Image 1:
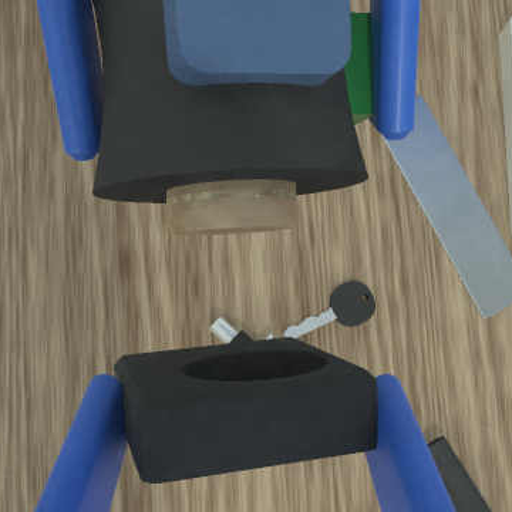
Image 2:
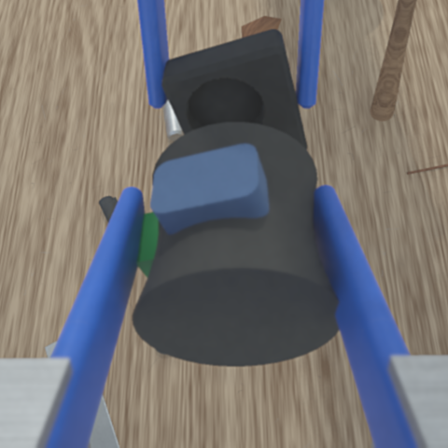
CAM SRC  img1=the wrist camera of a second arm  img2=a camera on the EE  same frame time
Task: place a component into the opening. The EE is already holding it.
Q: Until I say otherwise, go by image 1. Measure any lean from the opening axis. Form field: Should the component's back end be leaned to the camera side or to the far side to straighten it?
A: The back end should be leaned 4° to the camera side.
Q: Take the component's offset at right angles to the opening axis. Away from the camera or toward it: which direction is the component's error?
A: Away from the camera.
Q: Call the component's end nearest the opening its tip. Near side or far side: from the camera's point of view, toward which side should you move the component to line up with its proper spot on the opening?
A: Near side
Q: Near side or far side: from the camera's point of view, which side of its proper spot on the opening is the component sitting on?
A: Far side
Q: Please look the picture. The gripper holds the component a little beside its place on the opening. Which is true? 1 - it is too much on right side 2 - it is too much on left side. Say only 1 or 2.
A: 2
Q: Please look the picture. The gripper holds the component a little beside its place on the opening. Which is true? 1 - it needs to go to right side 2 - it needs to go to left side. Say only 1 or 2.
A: 1
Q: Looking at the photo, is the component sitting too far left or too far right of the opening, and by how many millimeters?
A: Too far left, 3 mm
